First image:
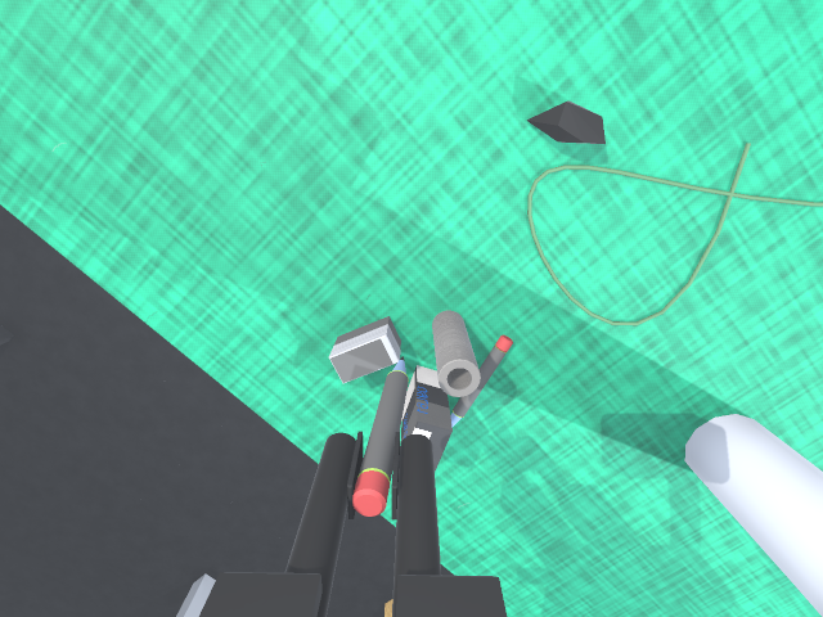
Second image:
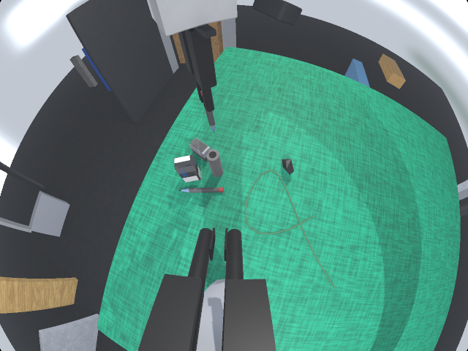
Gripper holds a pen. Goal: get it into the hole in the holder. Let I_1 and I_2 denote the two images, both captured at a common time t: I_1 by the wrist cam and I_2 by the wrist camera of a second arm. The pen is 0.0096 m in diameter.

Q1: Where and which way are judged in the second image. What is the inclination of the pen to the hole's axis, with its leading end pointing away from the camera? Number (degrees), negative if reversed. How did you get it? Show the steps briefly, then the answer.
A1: If it were straight, the pen would be seen about 36° from end-on
It's seen about 40° from end-on
Its rear end leans 40 - 36 = 4° away from the camera, so its leading end points toward the camera
So: -4

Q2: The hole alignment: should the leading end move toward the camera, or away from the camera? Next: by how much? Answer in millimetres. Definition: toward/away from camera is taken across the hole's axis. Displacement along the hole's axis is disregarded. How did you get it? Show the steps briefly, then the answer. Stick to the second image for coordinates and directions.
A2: The second image: leading end at (214, 132), hole at (212, 154)
The first image: leading end at (402, 357), hole at (459, 379)
Let g be the gap along the axis, d the offset away from the second image's camera, and s the offset to the right in the second image
s ≈ 11.7 mm
In the second image it looks 34.5 mm out along the axis: 0.49 g + 0.87 d - 0.03 s = 34.5
In the first image it looks -15.0 mm out along the axis: 0.5 g - 0.39 d - 0.78 s = -15.0
Solving: g = 13.5 mm, d = 32.4 mm
So: 32.4 mm toward

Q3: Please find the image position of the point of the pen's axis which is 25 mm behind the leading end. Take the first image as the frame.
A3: (396, 383)

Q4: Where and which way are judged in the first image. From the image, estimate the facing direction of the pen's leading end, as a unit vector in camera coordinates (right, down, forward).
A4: [0.08, -0.34, 0.94]

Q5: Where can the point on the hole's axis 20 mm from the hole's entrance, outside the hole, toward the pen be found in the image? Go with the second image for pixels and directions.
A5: (210, 148)

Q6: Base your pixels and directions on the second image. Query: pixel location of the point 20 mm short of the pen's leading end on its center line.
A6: (212, 125)

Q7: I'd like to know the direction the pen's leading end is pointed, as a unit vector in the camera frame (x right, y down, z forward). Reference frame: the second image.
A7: [0.07, 0.43, 0.90]

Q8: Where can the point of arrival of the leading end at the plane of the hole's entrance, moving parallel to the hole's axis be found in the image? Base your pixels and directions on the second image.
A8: (215, 137)

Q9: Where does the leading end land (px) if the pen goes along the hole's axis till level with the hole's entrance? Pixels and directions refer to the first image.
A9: (403, 345)

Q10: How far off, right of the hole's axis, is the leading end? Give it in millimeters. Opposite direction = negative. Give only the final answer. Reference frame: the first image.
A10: -26.9

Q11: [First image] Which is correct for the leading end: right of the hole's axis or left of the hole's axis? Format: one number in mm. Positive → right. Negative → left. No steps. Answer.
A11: -26.9
